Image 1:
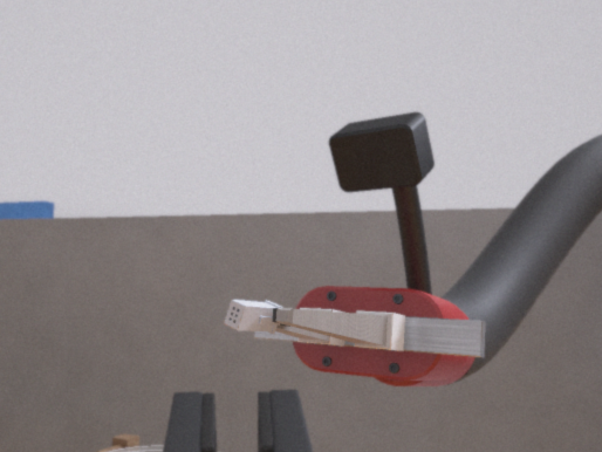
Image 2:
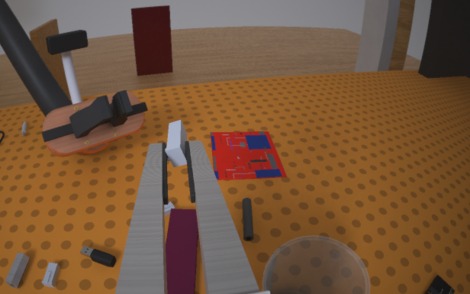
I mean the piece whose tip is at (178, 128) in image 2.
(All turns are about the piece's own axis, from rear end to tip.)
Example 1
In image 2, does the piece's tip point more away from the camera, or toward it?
away
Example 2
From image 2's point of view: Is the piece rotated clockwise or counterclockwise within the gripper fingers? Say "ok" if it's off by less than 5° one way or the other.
counterclockwise
